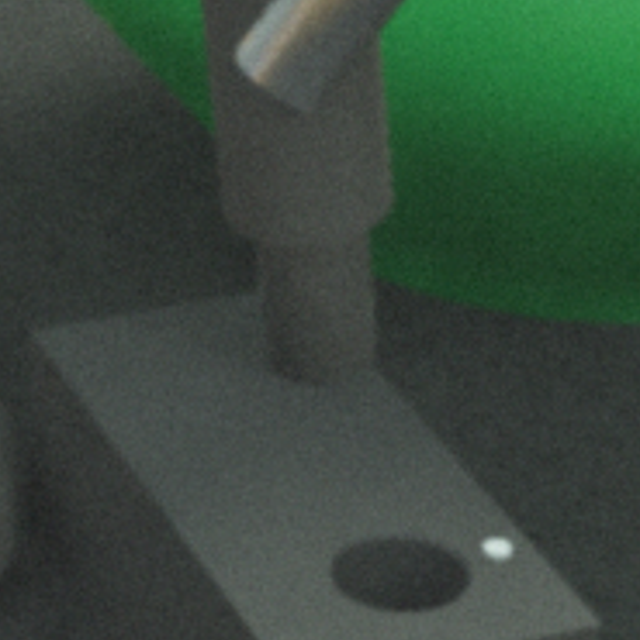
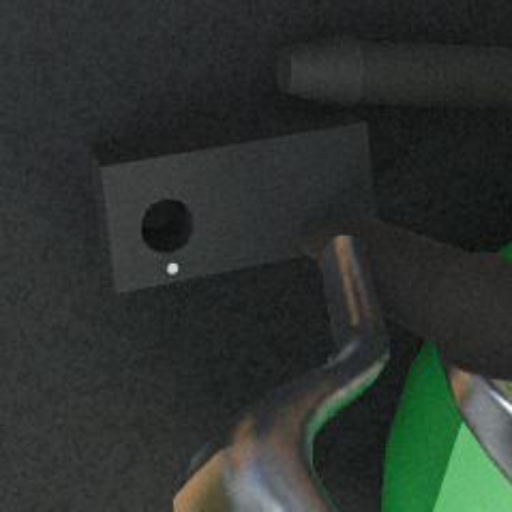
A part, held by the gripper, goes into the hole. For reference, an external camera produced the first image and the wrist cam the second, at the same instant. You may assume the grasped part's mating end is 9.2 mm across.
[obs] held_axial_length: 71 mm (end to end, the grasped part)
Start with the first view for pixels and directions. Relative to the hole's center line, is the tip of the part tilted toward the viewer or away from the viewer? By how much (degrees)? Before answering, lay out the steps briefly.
If it were straight, the part would be seen about 60° from end-on
It's seen about 58° from end-on
Its tail end leans 60 - 58 = 2° toward the viewer, so its tip points away from the viewer
Answer: 2 degrees away
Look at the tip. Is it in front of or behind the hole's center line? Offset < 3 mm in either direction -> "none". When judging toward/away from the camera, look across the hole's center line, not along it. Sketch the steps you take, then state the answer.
The first view: tip at (322, 356), hole at (399, 571)
The second view: tip at (318, 235), hole at (167, 226)
Let g be the gap along the axis, d the offset away from the first view's camera, and s the offset to the right in the first view
s ≈ -7.2 mm
In the first view it looks 17.4 mm out along the axis: 0.83 g + 0.55 d + 0.01 s = 17.4
In the second view it looks 23.9 mm across the axis (right is positive): 0.59 d - 0.81 s = 23.9
Solving: g = 0.8 mm, d = 30.6 mm
Answer: Behind
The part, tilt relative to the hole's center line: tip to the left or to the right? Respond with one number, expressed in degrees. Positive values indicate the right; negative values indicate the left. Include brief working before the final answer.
Tip at (322, 356)
20 mm back along its center line: (303, 148)
If it were straight, that would be at (335, 143)
The difference has a component of 31.8 px to the left
At about 12.39 px/mm, that's 31.8 / 12.39 = 2.6 mm
Its tail end leans asin(2.6 / 20) = 7° that way, so its tip points to the right
Answer: 7
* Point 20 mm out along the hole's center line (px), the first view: (416, 345)
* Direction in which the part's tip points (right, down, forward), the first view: [0.10, 0.85, 0.51]
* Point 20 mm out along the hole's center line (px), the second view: (192, 263)
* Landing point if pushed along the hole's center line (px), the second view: (317, 234)
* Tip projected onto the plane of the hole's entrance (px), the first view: (322, 363)
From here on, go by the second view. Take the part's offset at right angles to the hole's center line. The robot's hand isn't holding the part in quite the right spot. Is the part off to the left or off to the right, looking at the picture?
It's off to the right.
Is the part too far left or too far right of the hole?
right
